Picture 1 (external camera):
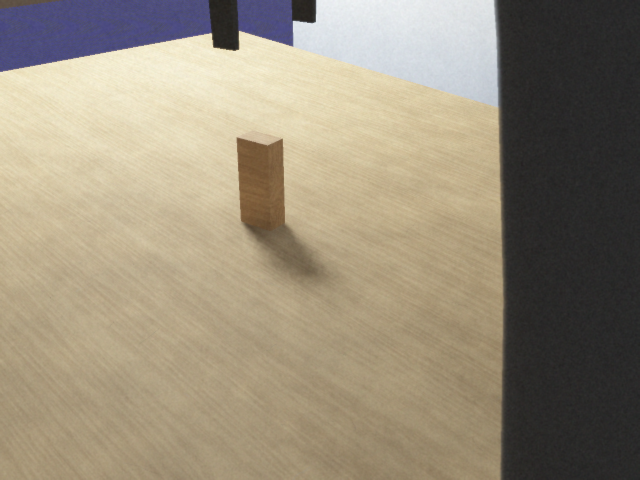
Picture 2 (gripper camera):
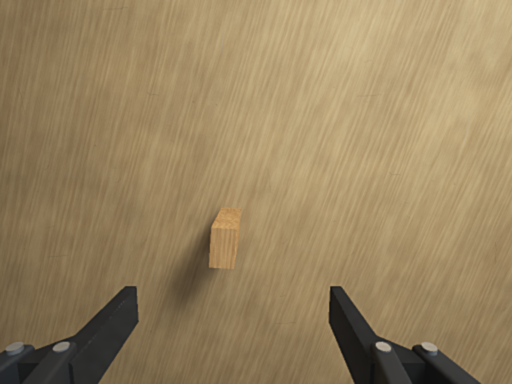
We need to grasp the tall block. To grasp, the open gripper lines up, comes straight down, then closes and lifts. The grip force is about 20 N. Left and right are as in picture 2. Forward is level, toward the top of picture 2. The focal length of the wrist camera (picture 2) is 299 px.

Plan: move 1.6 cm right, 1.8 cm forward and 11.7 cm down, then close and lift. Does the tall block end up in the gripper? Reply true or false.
false

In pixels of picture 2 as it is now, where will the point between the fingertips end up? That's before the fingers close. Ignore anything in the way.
[261, 214]

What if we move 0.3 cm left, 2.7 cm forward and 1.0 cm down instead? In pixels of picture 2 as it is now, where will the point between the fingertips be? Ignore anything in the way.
[228, 244]

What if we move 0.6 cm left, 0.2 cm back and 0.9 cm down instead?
[222, 299]

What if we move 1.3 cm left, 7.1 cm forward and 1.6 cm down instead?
[208, 158]

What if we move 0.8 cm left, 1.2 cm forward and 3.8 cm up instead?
[202, 330]

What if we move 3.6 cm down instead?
[237, 273]

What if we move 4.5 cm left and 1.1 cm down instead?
[148, 294]

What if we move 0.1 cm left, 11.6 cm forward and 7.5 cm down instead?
[237, 88]

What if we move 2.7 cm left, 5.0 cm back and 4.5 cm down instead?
[198, 338]
